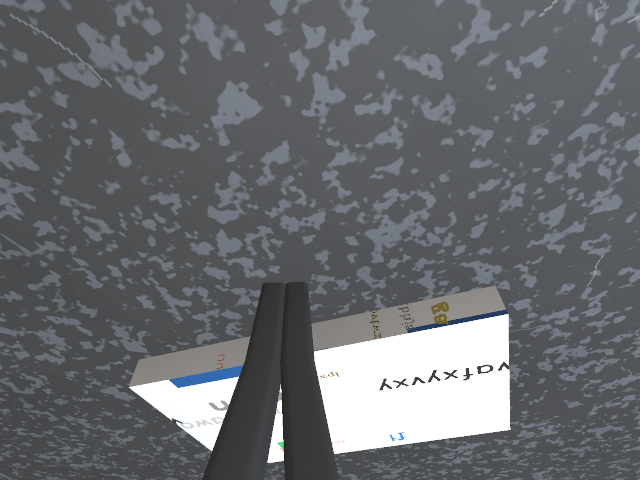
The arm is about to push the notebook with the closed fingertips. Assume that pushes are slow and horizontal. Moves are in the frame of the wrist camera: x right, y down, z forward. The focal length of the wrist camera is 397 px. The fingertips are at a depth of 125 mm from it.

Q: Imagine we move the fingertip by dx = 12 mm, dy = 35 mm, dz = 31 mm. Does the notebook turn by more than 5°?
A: No

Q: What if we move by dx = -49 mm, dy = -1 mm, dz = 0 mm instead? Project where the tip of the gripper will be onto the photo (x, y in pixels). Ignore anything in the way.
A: (129, 294)
